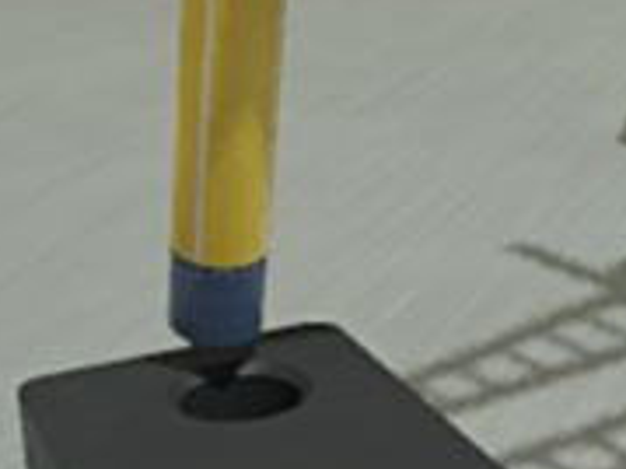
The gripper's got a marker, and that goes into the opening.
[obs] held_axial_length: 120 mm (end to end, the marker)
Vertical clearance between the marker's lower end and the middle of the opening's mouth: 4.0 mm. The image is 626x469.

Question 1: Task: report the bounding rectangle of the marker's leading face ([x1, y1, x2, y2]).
[174, 305, 254, 349]

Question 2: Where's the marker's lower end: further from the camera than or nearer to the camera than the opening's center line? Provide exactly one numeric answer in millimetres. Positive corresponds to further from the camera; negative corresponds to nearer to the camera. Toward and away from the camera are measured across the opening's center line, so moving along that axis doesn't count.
10.6

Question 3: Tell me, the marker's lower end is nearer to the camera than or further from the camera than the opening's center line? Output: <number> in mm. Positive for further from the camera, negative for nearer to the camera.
10.6

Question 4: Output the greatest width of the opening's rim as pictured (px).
125 px

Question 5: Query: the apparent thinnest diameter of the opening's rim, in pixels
52 px

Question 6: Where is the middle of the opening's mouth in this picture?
x=239, y=389

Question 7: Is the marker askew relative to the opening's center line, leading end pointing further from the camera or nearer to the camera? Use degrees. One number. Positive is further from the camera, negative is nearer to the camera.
11

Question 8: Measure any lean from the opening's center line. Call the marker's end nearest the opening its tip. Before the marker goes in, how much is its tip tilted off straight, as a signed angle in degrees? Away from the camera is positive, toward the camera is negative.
+11°

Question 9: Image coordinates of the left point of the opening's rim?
x=177, y=395

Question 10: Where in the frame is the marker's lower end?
x=214, y=326

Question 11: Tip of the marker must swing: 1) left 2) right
2

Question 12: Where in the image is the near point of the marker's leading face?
x=215, y=349

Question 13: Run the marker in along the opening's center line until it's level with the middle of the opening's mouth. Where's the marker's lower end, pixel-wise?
x=217, y=356

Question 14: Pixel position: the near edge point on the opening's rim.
x=242, y=416

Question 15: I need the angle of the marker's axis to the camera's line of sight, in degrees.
58°
